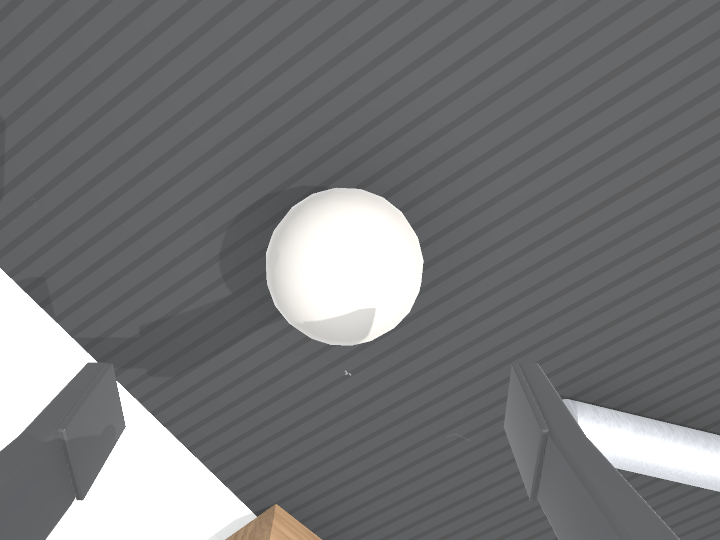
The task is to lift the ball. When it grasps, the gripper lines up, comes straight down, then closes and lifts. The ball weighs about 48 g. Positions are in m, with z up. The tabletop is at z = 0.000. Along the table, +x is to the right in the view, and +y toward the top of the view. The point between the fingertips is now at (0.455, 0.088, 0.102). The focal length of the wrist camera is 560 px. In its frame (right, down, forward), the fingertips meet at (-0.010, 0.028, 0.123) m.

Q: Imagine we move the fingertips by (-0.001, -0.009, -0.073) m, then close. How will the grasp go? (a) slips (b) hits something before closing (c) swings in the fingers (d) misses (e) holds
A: e

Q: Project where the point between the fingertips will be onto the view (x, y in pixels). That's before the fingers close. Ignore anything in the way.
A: (327, 287)

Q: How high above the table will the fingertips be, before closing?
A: 0.029 m

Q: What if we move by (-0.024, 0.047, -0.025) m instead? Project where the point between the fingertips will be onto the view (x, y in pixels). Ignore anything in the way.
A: (207, 157)

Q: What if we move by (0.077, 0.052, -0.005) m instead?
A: (712, 154)

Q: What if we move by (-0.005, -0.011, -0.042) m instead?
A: (310, 341)

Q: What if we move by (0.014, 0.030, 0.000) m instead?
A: (380, 272)

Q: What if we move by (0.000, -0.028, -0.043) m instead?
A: (327, 386)

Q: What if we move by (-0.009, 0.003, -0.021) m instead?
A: (282, 334)

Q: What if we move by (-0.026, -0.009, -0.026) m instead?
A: (226, 364)
